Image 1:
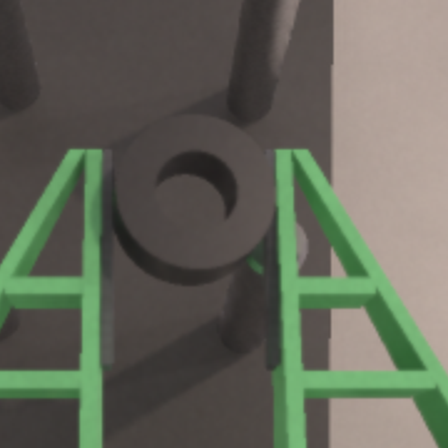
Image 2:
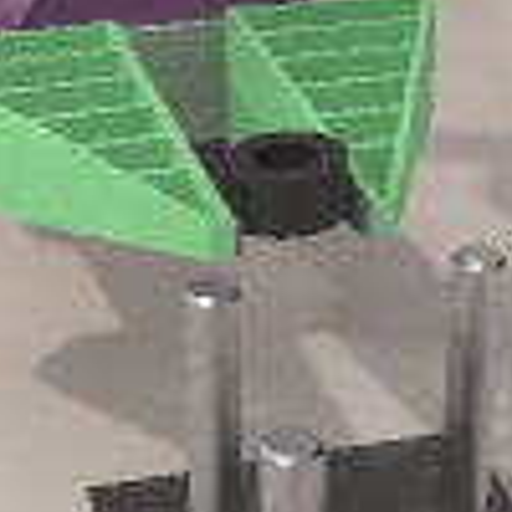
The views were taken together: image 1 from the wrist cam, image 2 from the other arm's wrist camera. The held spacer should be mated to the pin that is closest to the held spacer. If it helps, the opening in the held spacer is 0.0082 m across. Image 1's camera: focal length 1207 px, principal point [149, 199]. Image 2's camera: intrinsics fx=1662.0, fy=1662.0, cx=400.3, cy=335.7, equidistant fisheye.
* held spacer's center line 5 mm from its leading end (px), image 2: [286, 176]
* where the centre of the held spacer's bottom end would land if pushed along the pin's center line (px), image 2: [288, 278]
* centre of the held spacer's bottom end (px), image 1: [186, 212]
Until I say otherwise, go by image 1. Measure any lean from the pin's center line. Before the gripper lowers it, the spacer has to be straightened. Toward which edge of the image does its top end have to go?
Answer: Left
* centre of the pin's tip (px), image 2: [211, 287]
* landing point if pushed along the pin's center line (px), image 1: [184, 237]
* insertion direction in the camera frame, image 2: [-0.04, 0.87, 0.49]
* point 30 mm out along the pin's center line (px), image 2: [209, 68]
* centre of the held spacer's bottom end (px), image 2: [289, 211]
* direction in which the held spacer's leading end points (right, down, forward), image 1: [-0.10, 0.29, 0.95]
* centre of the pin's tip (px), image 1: [275, 243]
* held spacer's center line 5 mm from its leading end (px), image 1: [192, 198]
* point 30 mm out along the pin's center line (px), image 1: [309, 154]
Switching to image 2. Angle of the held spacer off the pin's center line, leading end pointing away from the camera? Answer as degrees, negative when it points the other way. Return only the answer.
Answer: 1
